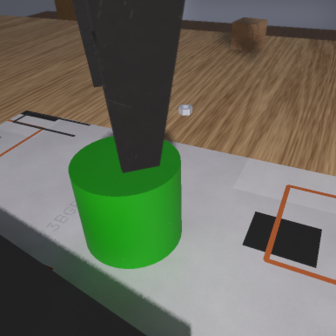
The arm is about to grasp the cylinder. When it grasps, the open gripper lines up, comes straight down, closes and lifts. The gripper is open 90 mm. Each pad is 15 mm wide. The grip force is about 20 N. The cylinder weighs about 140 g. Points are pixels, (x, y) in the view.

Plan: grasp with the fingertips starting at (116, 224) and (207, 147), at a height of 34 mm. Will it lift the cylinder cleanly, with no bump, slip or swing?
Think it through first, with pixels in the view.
Way in: a finger hits the cylinder at (100, 190).
Answer: No
